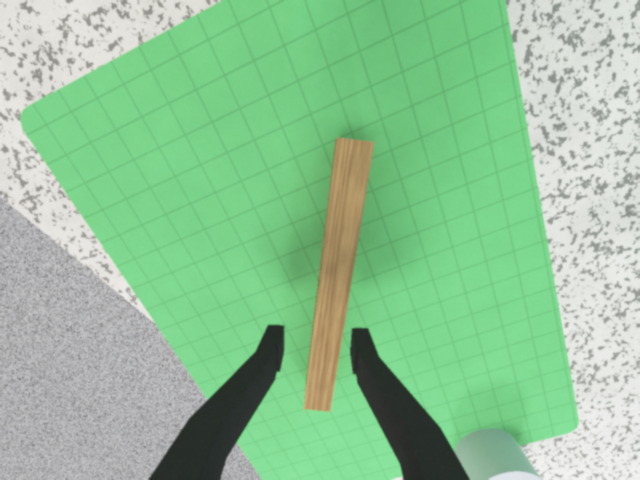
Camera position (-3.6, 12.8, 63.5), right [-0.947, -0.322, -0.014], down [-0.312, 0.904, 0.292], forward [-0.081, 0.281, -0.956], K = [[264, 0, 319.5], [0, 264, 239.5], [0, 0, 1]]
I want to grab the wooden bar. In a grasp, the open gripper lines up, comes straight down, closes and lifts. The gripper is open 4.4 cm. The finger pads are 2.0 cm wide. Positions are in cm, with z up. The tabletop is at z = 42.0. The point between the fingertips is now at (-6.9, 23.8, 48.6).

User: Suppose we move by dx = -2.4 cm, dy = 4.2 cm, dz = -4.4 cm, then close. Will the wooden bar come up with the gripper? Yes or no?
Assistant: Yes

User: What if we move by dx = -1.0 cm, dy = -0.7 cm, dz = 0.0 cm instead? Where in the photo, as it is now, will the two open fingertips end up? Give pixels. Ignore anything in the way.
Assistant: (301, 333) and (368, 335)

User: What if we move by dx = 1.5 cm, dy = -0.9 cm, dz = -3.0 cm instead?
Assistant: (274, 297) and (332, 299)
